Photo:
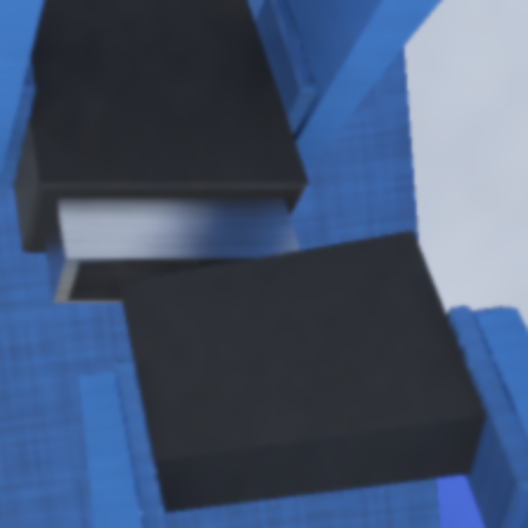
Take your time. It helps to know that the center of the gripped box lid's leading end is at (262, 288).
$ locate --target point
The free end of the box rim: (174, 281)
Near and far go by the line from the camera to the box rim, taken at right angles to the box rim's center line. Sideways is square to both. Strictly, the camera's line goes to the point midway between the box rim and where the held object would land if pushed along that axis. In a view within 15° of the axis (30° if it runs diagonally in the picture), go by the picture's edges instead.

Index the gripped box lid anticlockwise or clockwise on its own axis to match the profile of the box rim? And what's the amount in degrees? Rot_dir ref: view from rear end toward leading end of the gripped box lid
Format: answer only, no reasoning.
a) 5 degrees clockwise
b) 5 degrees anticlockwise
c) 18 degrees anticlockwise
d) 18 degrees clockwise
d

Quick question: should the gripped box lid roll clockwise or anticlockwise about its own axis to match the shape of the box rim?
Clockwise

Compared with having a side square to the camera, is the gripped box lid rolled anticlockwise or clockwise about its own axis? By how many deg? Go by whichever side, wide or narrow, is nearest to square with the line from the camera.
7 degrees clockwise

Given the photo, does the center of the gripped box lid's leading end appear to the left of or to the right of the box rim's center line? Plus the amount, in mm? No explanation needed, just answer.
9.2 mm right

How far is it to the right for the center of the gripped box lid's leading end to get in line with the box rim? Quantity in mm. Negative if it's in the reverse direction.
-9.2

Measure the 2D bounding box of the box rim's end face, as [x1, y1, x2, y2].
[53, 258, 302, 303]

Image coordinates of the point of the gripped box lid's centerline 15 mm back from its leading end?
(295, 404)

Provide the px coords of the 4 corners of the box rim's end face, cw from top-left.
(66, 258), (302, 258), (276, 302), (53, 303)

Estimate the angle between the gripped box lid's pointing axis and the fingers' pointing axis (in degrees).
0

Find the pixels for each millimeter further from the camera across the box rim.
4.7

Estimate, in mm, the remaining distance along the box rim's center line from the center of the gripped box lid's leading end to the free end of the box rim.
1.2 mm

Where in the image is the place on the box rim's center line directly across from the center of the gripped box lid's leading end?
(176, 289)

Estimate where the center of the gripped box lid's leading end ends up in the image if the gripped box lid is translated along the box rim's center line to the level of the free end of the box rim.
(259, 280)
